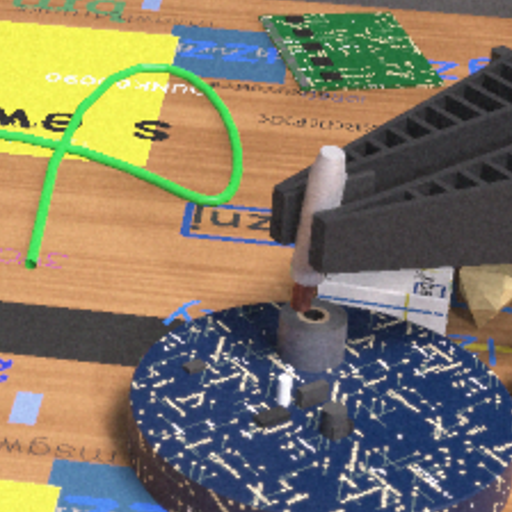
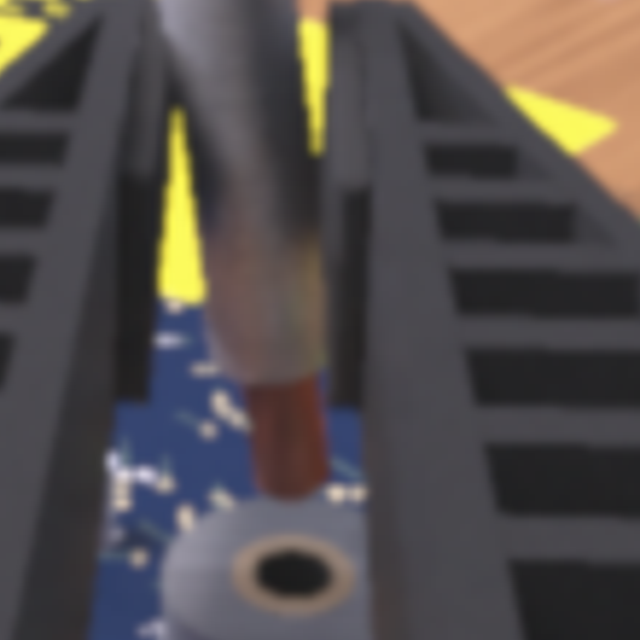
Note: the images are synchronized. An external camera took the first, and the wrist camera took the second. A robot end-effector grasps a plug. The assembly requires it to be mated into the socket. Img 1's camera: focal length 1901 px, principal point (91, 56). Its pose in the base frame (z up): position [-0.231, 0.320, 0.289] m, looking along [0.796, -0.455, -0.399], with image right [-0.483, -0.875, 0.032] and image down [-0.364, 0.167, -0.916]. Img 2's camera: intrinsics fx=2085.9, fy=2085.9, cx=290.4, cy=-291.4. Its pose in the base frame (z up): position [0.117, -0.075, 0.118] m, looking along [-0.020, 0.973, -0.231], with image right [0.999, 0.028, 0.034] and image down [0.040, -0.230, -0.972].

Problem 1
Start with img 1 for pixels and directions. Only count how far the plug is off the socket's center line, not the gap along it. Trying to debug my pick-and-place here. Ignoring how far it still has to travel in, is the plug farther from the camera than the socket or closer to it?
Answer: Closer
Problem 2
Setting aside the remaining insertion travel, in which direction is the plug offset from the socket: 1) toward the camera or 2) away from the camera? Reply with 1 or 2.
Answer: 1
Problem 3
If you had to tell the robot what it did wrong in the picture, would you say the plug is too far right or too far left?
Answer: I'd say it's too far left.
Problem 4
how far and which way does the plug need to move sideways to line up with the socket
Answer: 4 mm right
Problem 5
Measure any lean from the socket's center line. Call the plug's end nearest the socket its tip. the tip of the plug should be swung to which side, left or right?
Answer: right
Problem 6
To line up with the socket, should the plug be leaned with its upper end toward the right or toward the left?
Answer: Its upper end should be leaned toward the left.
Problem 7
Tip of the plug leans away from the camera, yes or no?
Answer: Yes
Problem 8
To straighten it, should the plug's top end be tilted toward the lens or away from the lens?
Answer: Away from the lens, 7 degrees.
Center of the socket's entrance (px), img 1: (313, 314)
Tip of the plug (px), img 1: (299, 308)
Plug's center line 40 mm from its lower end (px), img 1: (325, 184)
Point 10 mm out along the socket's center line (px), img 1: (316, 282)
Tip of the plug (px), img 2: (294, 486)
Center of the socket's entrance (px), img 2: (293, 574)
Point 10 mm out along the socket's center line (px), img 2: (298, 444)
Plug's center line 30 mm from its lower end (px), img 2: (242, 94)
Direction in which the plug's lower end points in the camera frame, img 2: [0.12, 0.97, 0.23]
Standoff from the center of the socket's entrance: 0.3 cm
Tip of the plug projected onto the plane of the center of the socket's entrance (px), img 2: (292, 530)
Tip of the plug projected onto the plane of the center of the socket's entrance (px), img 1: (298, 319)
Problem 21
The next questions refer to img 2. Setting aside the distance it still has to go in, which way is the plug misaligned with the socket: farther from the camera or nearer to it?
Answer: Farther
